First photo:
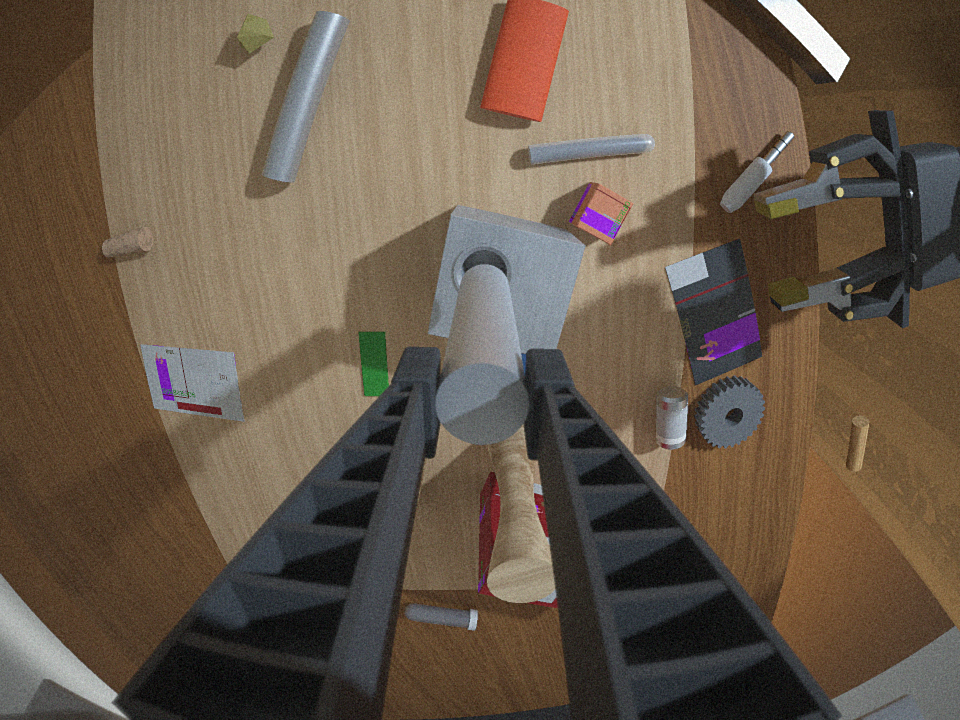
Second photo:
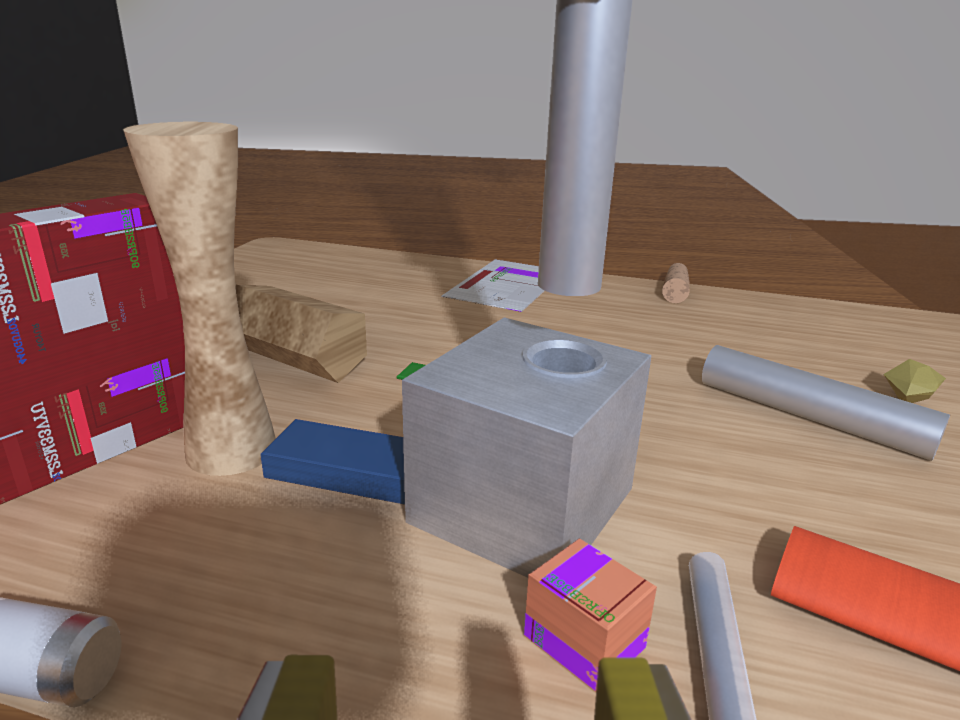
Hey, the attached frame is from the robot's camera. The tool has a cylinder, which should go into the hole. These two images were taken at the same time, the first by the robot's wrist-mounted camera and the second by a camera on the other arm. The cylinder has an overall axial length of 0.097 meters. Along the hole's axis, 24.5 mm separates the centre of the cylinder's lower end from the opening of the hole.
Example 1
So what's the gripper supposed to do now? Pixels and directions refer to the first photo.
It's lined up and straight, so slide it straight in.
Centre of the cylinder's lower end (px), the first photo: (484, 288)
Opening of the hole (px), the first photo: (484, 273)
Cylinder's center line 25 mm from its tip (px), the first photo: (484, 306)
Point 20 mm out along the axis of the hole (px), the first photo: (483, 284)
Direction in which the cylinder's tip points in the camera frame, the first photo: [0.01, -0.40, 0.92]
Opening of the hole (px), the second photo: (564, 355)
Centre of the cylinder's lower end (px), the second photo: (569, 285)
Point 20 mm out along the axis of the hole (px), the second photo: (569, 298)
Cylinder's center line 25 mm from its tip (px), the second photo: (576, 205)
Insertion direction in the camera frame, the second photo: [-0.03, 0.90, 0.43]
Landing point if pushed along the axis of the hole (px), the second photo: (563, 355)
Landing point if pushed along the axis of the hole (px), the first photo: (484, 274)
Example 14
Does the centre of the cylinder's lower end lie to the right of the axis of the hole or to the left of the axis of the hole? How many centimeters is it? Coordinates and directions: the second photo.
0.05 cm left
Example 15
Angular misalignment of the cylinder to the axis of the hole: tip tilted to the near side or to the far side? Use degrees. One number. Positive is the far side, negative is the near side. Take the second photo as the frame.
0.0
